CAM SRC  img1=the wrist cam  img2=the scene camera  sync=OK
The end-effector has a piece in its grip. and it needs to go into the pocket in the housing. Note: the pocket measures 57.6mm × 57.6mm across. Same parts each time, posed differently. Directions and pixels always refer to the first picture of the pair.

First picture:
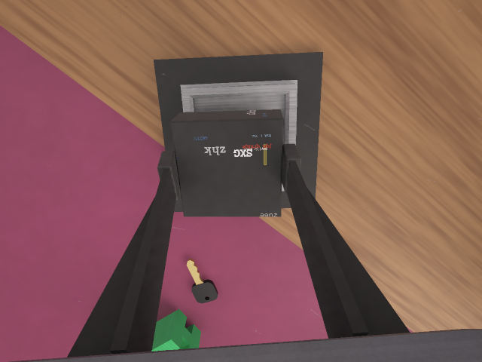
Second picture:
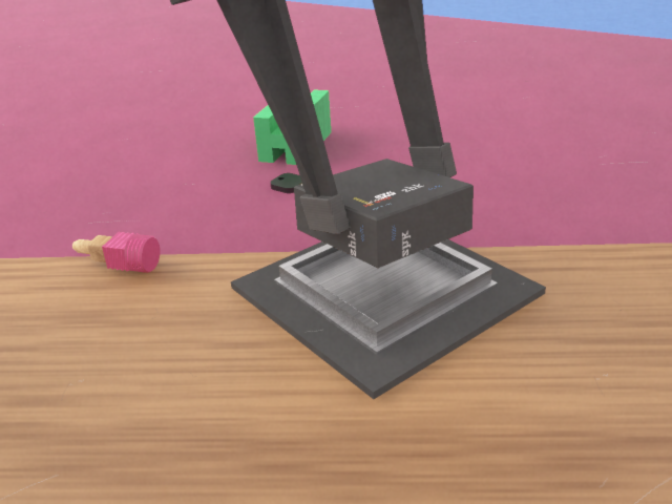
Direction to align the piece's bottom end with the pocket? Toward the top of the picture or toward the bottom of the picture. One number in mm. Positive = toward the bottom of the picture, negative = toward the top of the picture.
-5.8
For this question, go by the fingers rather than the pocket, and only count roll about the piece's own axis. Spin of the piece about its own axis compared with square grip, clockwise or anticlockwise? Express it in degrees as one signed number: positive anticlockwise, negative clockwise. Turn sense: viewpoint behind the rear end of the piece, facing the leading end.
0.0
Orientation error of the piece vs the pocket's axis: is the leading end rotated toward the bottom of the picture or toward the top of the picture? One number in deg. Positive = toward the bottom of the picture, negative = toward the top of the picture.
-4.8

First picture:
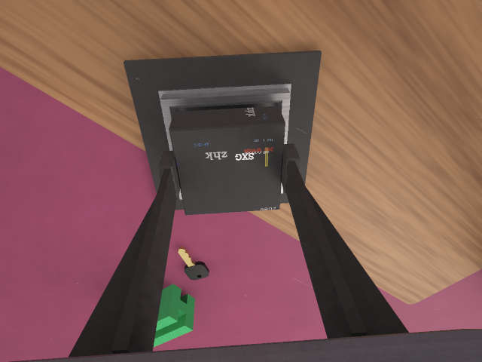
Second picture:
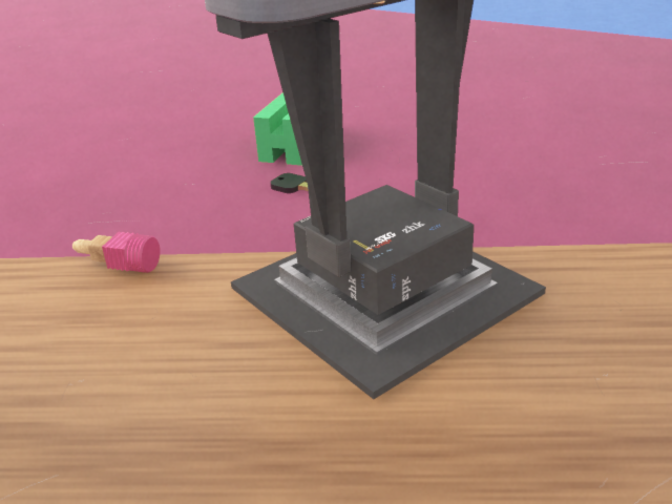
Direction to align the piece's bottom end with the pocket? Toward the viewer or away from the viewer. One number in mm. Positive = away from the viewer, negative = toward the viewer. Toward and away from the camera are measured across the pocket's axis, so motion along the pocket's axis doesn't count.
0.0
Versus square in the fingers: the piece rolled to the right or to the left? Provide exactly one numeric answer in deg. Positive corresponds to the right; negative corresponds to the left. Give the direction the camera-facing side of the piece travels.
0.0
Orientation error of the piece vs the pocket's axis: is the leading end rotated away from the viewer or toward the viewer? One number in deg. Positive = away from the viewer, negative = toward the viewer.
0.0

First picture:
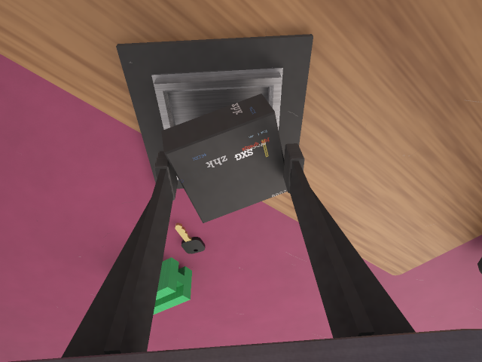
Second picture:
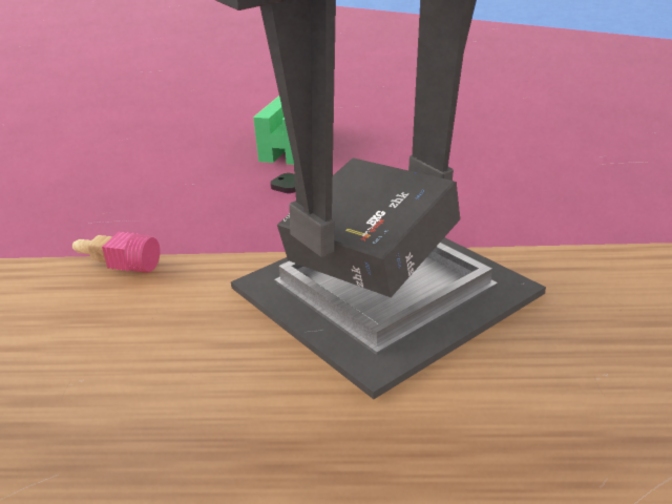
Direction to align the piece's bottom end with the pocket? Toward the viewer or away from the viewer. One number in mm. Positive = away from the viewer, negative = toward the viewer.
-3.7
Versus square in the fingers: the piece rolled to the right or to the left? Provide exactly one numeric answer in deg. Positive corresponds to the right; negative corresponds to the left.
-13.2
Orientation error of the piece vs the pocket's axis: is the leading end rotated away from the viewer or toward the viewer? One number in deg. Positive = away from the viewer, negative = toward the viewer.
1.2

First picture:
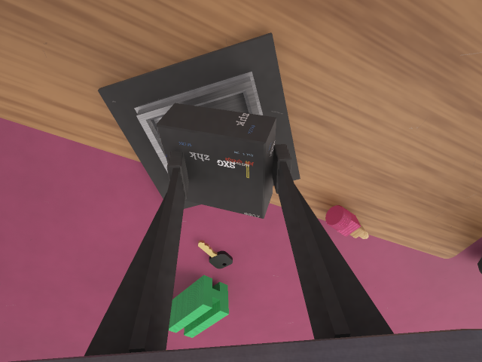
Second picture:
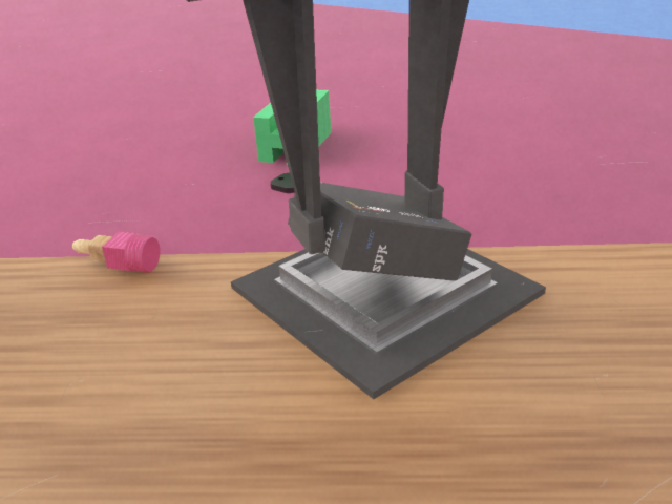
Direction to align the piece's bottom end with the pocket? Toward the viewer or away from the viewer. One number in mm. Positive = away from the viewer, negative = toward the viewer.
6.6
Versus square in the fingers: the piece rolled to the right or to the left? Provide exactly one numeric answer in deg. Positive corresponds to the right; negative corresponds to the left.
-1.4
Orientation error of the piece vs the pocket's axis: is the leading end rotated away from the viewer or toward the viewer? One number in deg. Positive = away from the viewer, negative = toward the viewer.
-8.3

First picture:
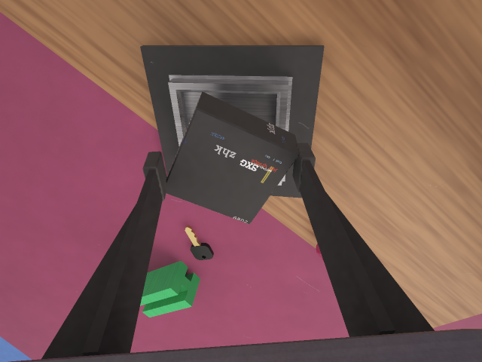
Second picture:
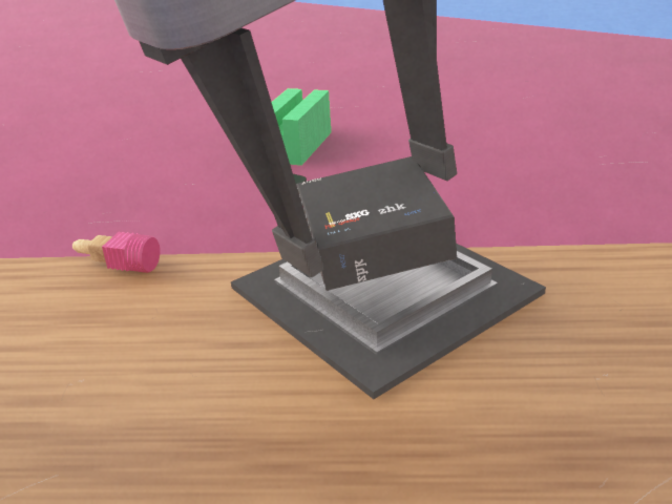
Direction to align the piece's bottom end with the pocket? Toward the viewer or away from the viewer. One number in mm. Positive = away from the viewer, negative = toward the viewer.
-1.2
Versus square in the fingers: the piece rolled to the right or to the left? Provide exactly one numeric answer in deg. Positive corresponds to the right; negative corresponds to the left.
27.6
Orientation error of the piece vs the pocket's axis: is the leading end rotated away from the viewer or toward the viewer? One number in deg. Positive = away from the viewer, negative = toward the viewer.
2.4

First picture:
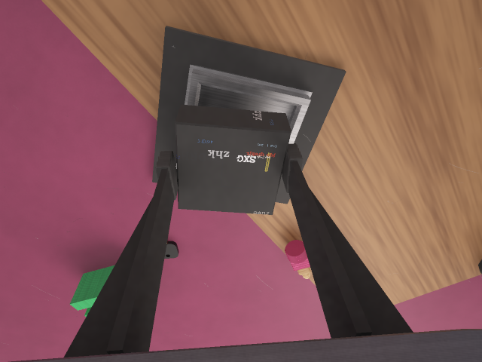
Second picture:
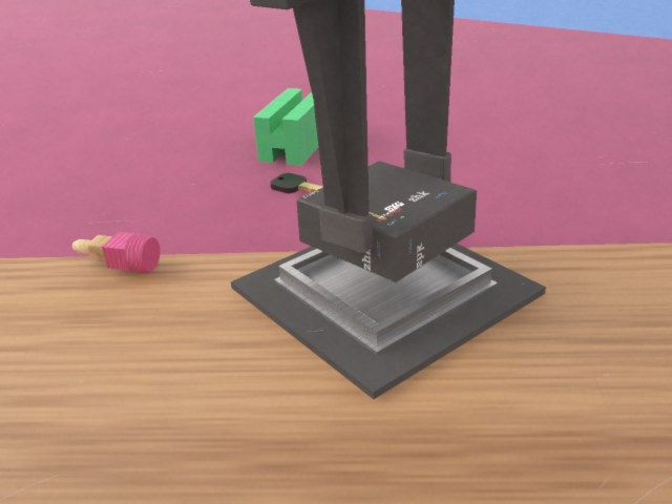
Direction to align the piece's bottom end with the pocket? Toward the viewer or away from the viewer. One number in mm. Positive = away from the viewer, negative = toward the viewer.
-1.5
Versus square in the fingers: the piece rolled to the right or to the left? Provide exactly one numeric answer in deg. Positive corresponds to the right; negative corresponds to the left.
7.3
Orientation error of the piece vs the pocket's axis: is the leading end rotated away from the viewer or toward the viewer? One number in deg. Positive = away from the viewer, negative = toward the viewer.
-0.3
